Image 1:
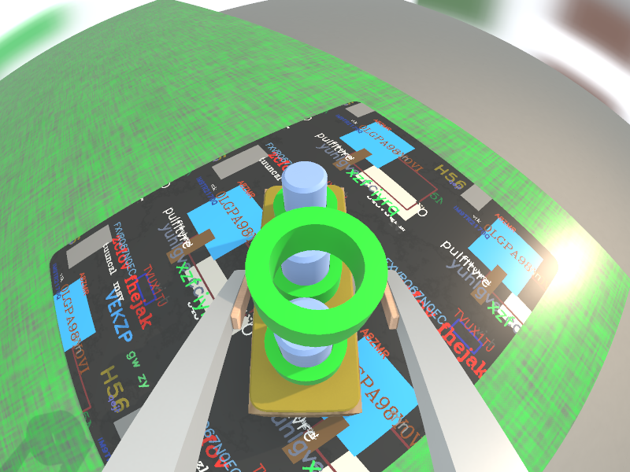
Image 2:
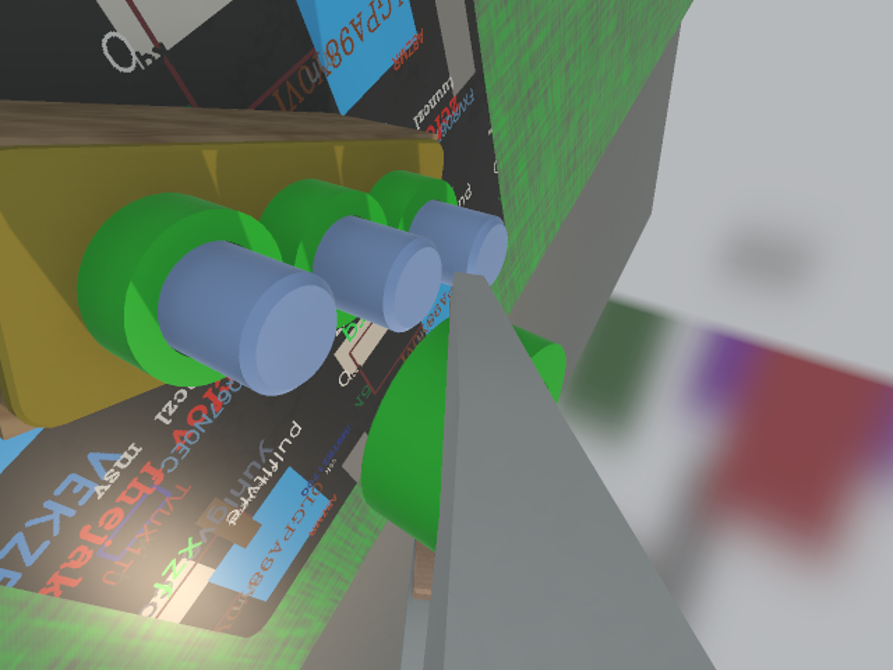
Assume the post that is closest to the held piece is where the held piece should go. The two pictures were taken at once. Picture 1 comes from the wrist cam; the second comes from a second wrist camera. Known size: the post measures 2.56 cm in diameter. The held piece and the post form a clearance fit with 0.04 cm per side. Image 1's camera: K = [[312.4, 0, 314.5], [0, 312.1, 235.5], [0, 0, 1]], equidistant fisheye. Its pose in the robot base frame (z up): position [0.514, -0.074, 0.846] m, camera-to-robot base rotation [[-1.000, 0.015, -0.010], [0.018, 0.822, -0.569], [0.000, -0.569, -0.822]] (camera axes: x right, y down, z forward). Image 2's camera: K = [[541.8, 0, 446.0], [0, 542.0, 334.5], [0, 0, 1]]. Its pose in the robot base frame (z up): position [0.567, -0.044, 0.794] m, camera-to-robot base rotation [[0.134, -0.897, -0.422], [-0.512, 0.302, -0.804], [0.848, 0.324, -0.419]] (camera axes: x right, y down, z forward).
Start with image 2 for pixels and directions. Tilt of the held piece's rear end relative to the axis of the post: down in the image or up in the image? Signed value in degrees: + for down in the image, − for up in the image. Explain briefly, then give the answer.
Leading end at [434, 410]
10 mm back along its center line: [482, 436]
If it were straight, that would be at [483, 433]
The difference has a component of 4.1 px down in the image
At about 5.92 px/mm, that's 4.1 / 5.92 = 0.7 mm
Its rear end leans asin(0.7 / 10) = 4° that way, so its leading end points up in the image
So: 4
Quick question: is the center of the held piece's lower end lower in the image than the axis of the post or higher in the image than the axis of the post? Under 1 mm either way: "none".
lower
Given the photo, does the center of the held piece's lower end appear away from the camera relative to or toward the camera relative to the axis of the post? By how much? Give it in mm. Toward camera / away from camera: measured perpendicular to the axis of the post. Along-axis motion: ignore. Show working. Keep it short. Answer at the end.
Image 2: leading end at [434, 410], post at [299, 338]
Image 1: leading end at [314, 286], post at [304, 324]
Let g be the gap along the axis, d the offset away from image 2's camera, and s the offset downward in image 2
s ≈ 1.9 mm
In image 2 it looks 26.5 mm out along the axis: 0.78 g + 0.62 d - 0.01 s = 26.5
In image 1 it looks 4.4 mm across the axis (right is positive): 0.65 d + 0.76 s = 4.4
Solving: g = 30.4 mm, d = 4.5 mm
So: away, 4.5 mm
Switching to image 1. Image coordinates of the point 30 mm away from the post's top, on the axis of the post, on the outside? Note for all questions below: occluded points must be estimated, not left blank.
[301, 294]
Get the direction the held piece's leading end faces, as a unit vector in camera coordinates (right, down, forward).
[-0.05, 0.53, 0.85]
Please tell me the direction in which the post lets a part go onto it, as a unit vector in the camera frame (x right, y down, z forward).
[0.00, 0.57, 0.82]
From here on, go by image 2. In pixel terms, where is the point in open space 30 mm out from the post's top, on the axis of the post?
[428, 395]
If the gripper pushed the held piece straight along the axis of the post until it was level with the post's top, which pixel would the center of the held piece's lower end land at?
[308, 353]
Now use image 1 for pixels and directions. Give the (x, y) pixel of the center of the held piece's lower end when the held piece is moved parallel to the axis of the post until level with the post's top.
[314, 318]
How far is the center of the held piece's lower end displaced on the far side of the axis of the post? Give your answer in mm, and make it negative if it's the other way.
2.4
